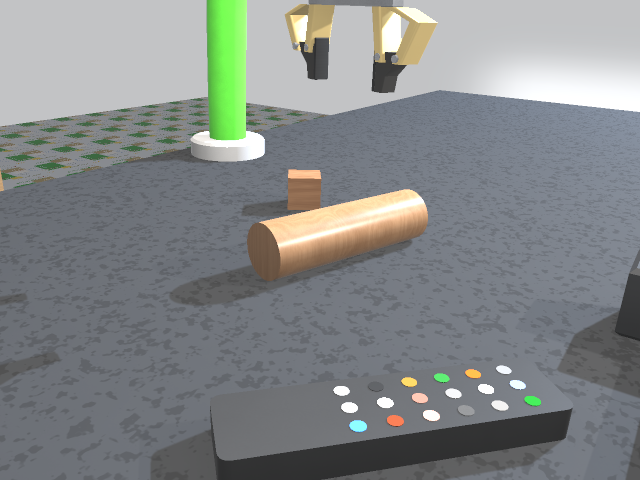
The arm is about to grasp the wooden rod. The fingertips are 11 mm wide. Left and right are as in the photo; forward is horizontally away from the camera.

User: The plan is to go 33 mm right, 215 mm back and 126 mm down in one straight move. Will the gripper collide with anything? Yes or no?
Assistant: Yes
